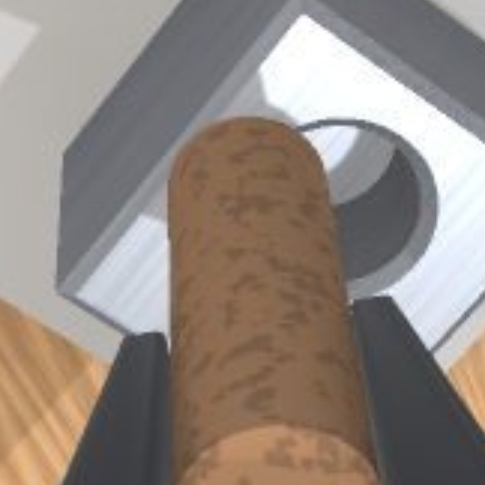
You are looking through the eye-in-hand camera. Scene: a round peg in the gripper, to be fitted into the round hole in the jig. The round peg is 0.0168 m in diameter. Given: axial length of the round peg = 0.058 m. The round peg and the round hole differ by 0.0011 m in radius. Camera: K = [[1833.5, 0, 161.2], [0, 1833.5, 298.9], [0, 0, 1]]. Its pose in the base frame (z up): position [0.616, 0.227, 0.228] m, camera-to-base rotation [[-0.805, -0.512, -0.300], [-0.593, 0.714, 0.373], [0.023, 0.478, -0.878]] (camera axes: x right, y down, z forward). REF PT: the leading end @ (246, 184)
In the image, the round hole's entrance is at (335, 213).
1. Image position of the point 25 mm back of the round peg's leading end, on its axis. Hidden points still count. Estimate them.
(258, 306)

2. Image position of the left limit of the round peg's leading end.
(178, 197)

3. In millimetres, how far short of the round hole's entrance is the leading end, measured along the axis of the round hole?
2.0 mm

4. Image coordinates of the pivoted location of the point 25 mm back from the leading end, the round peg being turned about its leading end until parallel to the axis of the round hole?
(264, 297)

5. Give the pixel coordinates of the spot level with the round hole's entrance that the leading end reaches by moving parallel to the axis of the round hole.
(245, 176)

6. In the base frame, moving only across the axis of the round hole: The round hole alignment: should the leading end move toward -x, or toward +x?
-x

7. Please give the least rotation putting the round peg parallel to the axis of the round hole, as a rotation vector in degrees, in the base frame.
[2, 0, 0]

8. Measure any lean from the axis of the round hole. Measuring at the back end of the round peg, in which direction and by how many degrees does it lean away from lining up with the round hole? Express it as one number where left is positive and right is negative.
+2°

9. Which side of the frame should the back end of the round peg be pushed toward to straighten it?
Right

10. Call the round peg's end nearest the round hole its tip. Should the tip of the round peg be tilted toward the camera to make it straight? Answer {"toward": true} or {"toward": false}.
{"toward": false}

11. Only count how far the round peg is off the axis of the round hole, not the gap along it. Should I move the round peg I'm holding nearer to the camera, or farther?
I should move it farther.

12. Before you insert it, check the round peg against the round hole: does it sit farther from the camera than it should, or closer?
Closer

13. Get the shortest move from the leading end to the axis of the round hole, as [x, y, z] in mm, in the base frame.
[-10.5, -2.3, 0.0]

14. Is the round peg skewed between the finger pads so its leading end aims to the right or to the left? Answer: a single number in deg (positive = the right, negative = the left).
0
